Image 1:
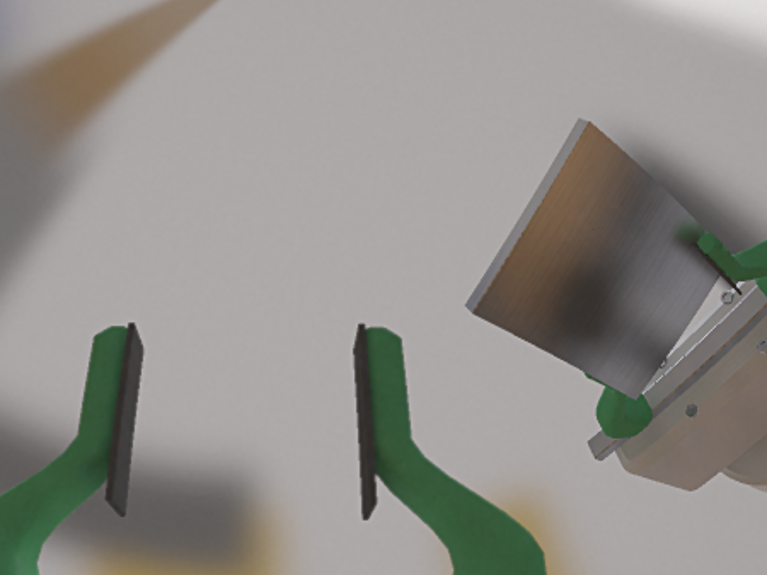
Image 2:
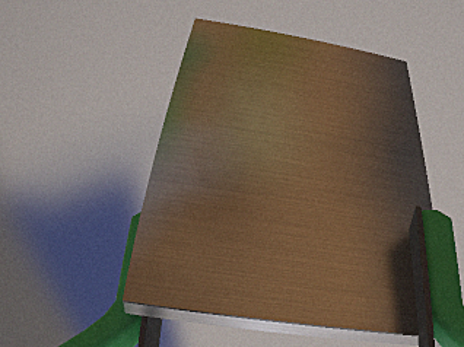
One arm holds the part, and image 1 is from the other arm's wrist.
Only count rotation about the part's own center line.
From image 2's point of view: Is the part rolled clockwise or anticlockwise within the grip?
Clockwise
